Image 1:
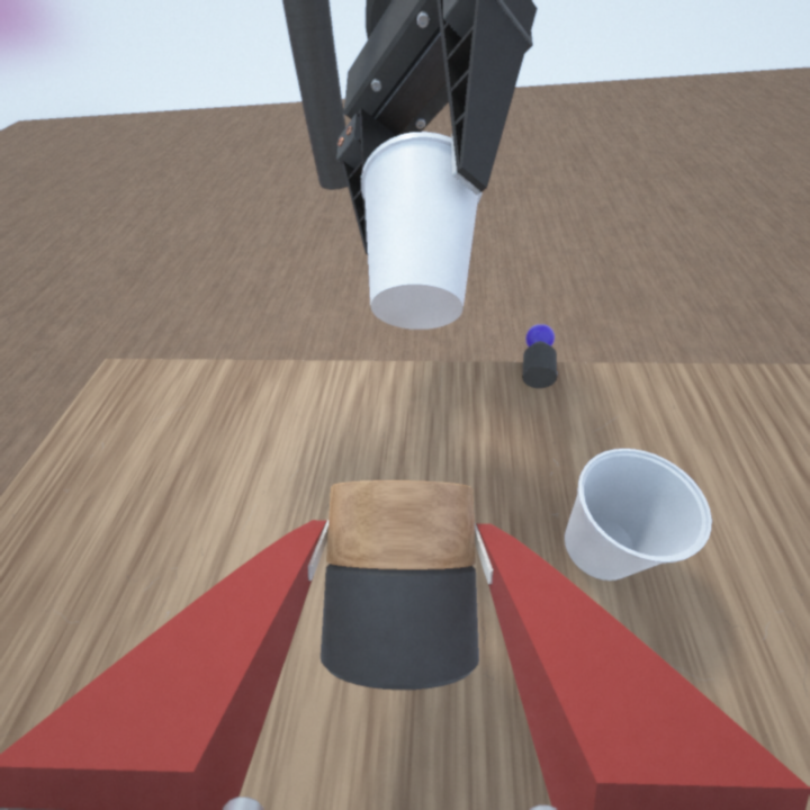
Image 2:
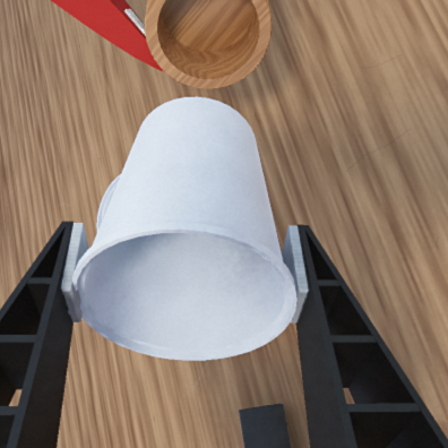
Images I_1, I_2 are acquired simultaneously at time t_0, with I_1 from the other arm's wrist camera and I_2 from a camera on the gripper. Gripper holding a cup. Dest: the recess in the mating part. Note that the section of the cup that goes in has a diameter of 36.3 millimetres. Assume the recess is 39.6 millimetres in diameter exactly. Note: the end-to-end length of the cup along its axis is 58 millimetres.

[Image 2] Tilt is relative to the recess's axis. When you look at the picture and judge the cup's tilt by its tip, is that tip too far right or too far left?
The tip is too far right.
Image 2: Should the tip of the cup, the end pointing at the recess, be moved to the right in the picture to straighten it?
No
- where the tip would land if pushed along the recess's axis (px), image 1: (416, 487)
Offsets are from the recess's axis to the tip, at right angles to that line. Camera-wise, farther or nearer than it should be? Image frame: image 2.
Farther
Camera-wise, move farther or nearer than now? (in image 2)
Nearer
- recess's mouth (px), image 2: (208, 32)
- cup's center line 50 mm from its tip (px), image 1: (421, 202)
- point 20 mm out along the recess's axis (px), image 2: (209, 59)
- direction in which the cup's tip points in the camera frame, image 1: [-0.05, 0.97, -0.24]
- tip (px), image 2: (196, 150)
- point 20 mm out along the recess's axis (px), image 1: (402, 432)
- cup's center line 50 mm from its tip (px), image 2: (186, 280)
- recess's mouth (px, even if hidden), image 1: (401, 487)
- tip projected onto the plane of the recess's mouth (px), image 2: (195, 37)
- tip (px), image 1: (416, 309)
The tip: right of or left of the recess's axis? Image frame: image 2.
left
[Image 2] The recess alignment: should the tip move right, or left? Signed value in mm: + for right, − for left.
5
